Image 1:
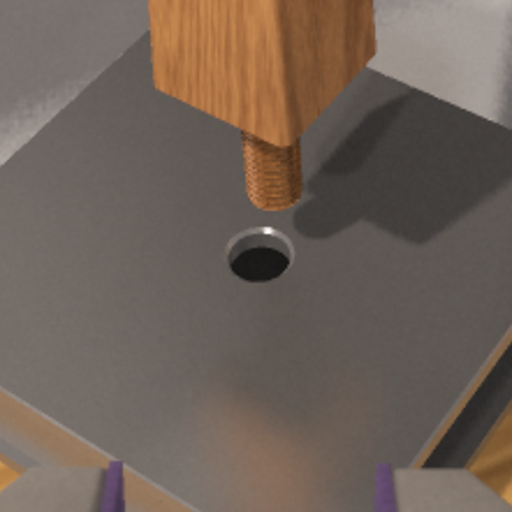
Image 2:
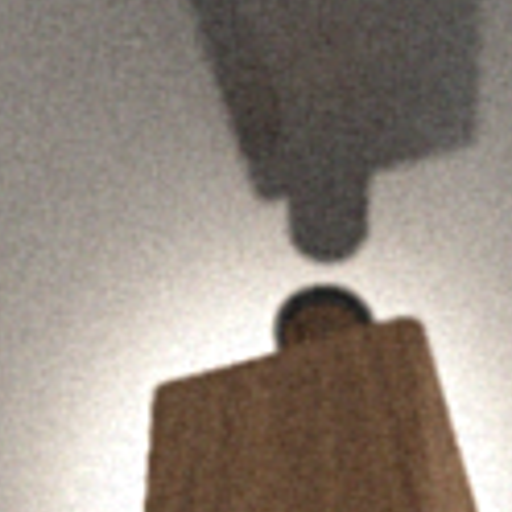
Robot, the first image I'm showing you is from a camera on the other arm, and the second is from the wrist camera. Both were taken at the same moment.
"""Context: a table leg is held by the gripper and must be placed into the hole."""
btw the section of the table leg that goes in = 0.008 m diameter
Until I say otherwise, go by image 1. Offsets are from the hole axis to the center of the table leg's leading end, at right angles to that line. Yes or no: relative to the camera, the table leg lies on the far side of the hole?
Yes
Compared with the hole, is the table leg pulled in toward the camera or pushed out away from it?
Pushed out
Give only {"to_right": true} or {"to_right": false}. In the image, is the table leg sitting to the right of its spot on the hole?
{"to_right": true}
